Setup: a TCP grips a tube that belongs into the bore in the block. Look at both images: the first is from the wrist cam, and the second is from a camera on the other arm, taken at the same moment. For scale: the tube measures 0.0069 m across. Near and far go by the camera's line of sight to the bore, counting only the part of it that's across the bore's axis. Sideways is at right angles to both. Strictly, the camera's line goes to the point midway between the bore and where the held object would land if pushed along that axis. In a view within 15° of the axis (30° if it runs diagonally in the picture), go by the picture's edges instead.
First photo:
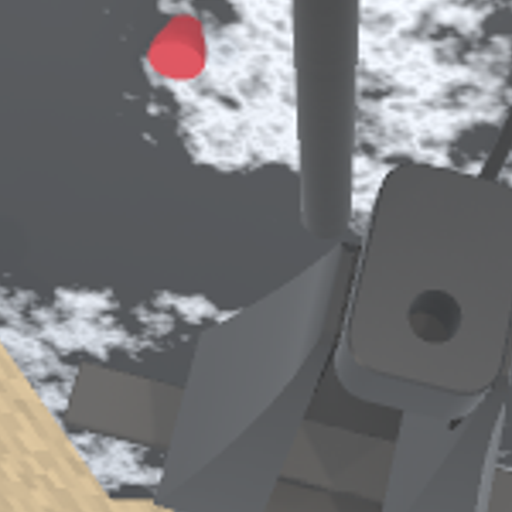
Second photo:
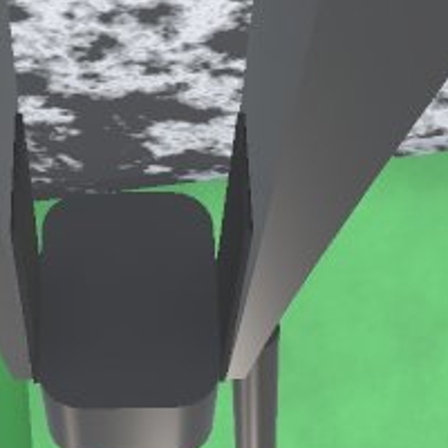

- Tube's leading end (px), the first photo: (326,214)
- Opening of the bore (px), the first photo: (435,316)
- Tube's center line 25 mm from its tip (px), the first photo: (326,155)
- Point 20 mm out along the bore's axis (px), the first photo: (459,275)
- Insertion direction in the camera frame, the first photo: [-0.13, 0.45, 0.88]
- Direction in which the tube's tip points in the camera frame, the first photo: [-0.03, 0.44, 0.90]
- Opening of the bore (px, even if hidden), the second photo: (127,393)
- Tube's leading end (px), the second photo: (254,328)
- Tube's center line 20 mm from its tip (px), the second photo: (255,394)
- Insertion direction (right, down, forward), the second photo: [0.00, -0.45, -0.89]
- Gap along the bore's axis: 0 mm
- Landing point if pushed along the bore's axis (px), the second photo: (254,326)
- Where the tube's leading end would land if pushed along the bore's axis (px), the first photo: (326,215)

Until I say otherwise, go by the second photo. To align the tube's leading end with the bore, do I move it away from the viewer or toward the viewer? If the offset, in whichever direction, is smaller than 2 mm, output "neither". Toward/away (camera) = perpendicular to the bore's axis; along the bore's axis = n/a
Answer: Toward

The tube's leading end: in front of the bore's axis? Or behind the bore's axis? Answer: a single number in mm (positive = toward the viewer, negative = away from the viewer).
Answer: -12

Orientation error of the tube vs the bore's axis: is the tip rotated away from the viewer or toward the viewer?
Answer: Away

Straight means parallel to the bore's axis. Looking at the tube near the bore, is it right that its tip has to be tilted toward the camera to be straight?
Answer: Yes

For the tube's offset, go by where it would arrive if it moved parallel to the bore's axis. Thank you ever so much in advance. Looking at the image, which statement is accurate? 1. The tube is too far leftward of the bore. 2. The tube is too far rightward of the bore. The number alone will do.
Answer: 2

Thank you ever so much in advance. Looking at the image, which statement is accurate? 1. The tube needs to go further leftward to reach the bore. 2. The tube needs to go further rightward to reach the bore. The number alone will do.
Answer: 1

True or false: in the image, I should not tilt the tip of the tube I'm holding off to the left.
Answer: True

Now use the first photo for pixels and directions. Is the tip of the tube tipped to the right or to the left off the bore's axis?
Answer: Right
